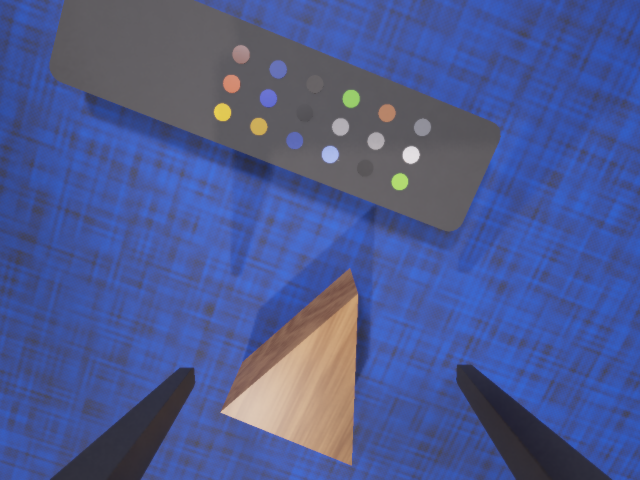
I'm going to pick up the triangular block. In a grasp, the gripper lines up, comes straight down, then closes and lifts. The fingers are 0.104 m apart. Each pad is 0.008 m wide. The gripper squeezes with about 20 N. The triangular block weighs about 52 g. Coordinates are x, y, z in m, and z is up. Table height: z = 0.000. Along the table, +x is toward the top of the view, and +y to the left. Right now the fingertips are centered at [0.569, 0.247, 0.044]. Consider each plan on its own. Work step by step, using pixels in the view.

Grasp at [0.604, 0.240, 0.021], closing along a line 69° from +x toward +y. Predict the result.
Open fingertips: [230, 230] and [447, 312]
Their height above the table: 0.021 m
Way in: clear.
The fingers overlap it by 0.020 m from their tips.
Width at the pads: 0.002 m
Once gripped, the pads press on it about 25° from head-on.
Weight: about 52 g
Center of mass: [311, 367], 0.045 m horizontally from the middle of where it's gripped
The pads can hold that.
Answer: It's held firmly, and lifts cleanly.

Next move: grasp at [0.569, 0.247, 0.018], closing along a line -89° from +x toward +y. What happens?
Open fingertips: [214, 345] and [435, 343]
Their height above the table: 0.018 m
Way in: clear.
The fingers overlap it by 0.023 m from their tips.
Width at the pads: 0.035 m
Once gripped, the pads press on it about 25° from head-on.
Weight: about 52 g
Center of mass: [311, 367], 0.010 m horizontally from the middle of where it's gripped
The pads can hold that.
Answer: It's held firmly, and lifts cleanly.

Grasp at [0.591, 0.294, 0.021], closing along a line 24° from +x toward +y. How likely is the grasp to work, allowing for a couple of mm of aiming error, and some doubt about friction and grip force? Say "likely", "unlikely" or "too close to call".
Open fingertips: [166, 194] and [270, 395]
Their height above the table: 0.021 m
Way in: a finger hits the triangular block at [274, 429].
Answer: unlikely

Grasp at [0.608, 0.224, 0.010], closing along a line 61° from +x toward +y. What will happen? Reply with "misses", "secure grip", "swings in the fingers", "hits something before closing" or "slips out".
Open fingertips: [276, 204] and [466, 308]
Their height above the table: 0.010 m
Way in: clear.
Between the pads: nothing. They close 0.007 m to the side of it.
Answer: misses

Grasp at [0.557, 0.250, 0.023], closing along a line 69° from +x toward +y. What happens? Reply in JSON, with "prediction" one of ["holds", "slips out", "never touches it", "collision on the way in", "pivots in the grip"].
Open fingertips: [212, 333] and [422, 409]
Their height above the table: 0.023 m
Way in: clear.
The fingers overlap it by 0.018 m from their tips.
Width at the pads: 0.042 m
Once gripped, the pads press on it about 25° from head-on.
Weight: about 52 g
Center of mass: [311, 367], 0.000 m horizontally from the middle of where it's gripped
The pads can hold that.
Answer: {"prediction": "holds"}
